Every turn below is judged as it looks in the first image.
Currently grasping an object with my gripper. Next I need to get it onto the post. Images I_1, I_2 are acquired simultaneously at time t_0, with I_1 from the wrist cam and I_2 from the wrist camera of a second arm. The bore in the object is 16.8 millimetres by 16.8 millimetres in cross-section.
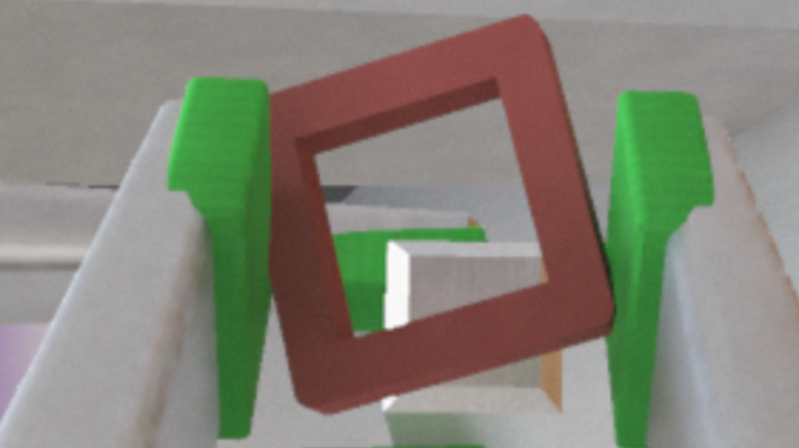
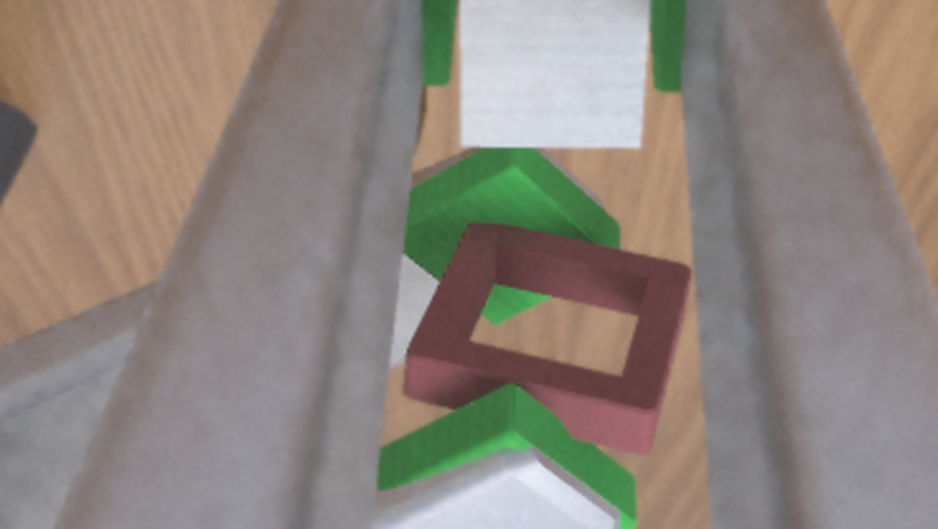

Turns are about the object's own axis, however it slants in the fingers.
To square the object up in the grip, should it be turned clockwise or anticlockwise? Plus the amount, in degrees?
Clockwise, 15°

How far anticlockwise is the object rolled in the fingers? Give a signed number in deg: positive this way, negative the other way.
15
